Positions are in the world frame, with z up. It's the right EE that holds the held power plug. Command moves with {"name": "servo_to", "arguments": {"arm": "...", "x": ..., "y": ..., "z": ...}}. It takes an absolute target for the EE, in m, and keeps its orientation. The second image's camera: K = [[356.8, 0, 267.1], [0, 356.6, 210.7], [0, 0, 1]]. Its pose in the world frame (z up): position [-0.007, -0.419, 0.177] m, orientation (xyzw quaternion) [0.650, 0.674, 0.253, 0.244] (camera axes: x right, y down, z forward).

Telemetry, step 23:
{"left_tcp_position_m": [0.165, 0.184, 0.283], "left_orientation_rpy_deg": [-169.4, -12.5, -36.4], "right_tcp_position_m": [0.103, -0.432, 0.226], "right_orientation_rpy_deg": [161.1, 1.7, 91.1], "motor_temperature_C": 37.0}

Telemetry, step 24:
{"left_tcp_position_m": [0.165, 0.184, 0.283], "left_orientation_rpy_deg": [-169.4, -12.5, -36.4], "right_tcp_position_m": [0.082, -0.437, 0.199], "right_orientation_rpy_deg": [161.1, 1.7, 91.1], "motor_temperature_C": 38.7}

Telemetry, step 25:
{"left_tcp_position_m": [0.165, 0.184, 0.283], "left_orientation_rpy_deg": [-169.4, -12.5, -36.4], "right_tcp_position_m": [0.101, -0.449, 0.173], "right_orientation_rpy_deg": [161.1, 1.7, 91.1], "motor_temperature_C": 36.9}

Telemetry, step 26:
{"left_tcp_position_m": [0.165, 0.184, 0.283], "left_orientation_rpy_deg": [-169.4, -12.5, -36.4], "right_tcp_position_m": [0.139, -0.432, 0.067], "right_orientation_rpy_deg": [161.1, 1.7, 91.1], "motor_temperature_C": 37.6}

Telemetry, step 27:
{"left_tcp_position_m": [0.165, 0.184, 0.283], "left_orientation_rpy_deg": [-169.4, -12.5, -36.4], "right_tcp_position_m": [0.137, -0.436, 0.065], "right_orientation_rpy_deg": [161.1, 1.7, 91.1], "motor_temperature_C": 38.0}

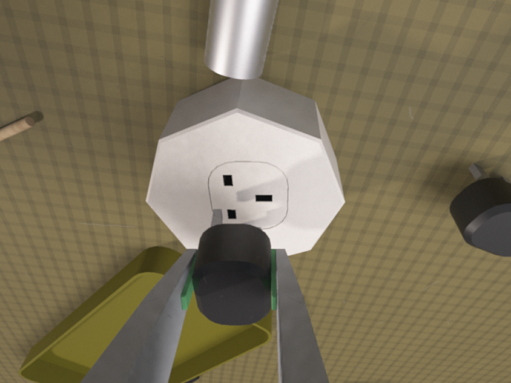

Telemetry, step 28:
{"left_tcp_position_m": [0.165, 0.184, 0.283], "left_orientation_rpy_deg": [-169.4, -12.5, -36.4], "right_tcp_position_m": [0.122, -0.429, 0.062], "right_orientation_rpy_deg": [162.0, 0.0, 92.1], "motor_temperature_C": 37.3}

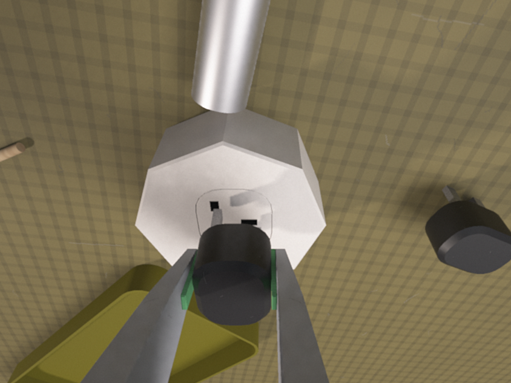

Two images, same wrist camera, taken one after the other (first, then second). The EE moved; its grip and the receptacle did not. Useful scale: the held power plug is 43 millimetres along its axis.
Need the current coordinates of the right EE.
[0.122, -0.429, 0.062]
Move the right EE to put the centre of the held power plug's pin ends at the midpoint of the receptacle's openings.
{"name": "servo_to", "arguments": {"arm": "right", "x": 0.122, "y": -0.431, "z": 0.057}}
